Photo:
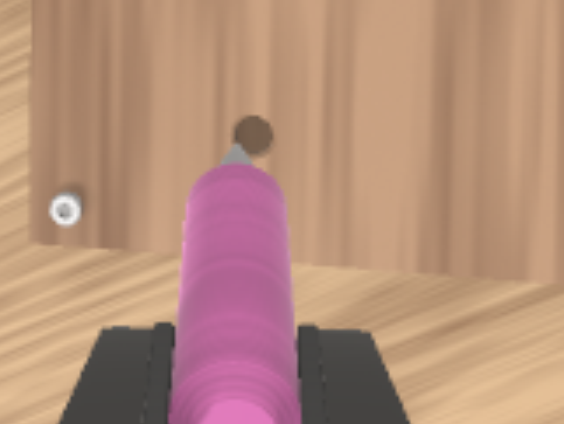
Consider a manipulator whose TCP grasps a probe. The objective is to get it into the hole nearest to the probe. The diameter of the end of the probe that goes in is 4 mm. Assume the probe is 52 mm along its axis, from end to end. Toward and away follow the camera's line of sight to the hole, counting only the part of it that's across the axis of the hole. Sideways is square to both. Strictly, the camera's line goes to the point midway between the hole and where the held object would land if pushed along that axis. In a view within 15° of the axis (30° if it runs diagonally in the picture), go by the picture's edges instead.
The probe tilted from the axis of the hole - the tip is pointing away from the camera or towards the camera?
Towards
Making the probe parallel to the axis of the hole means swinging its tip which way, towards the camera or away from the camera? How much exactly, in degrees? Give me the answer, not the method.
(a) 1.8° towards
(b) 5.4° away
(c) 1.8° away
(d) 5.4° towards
b
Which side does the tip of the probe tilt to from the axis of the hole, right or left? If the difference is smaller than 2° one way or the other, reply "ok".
Left
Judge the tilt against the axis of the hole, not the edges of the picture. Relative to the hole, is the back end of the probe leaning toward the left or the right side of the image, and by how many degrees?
Toward the right side, 12.0 degrees
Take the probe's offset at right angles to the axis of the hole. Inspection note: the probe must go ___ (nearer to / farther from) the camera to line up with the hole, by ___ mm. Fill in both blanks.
Farther from, 3.3 mm
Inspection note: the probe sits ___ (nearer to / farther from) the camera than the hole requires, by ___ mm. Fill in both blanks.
Nearer to, 3.3 mm
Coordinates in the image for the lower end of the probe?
(236, 145)
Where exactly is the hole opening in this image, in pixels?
(253, 135)
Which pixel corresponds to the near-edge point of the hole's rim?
(261, 119)
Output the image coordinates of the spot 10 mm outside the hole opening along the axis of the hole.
(242, 157)
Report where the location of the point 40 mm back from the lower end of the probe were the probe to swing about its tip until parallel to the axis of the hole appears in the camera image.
(169, 272)
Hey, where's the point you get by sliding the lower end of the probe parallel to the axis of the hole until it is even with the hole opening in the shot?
(255, 109)
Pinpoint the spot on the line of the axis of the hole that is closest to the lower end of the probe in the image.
(233, 174)
